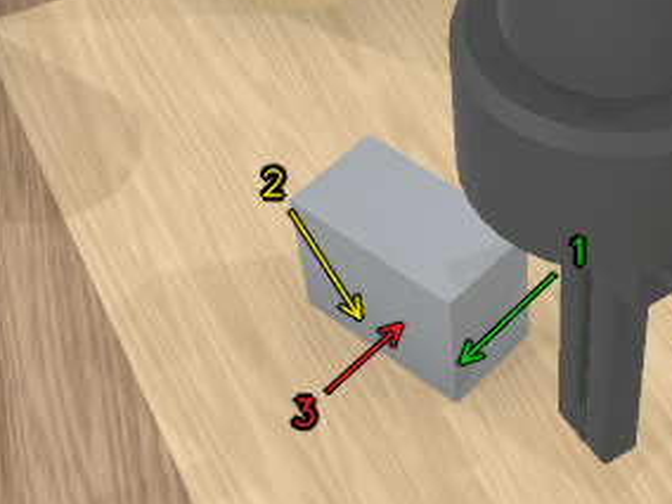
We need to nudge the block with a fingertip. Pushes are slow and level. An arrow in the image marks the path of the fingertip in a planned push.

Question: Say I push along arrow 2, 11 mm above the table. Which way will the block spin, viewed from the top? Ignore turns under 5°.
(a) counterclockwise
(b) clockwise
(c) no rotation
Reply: a
